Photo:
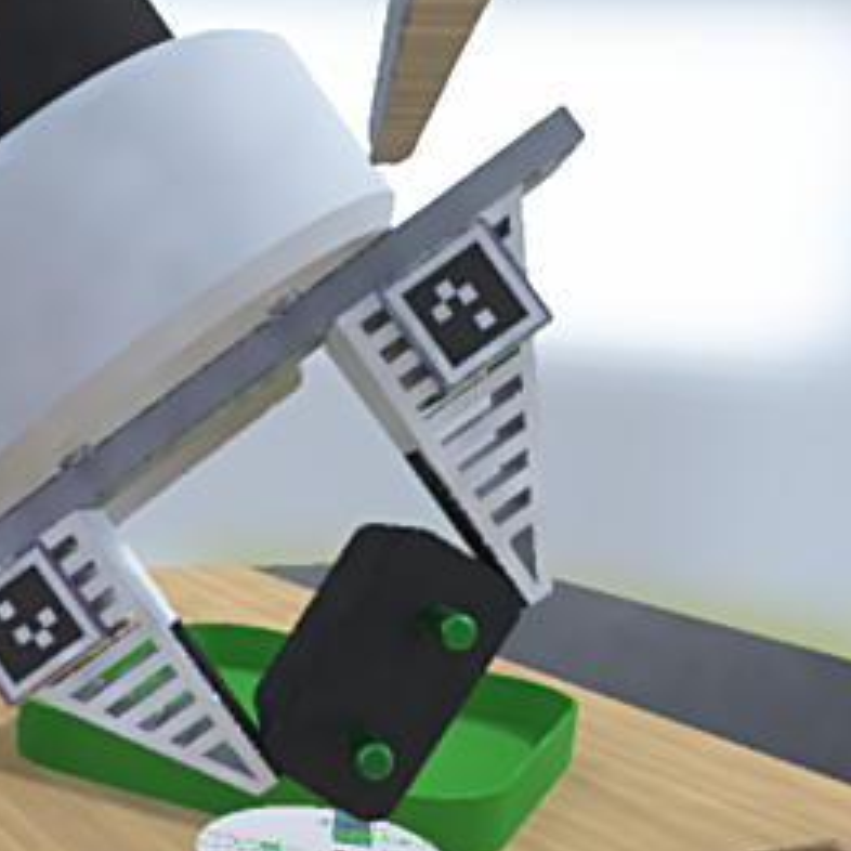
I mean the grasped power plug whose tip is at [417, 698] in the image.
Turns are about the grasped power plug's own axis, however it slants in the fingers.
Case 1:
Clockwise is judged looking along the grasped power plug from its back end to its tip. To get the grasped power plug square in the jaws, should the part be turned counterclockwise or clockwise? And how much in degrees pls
22 degrees counterclockwise
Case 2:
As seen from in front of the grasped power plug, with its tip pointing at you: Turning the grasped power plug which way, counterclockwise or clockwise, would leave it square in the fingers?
Clockwise
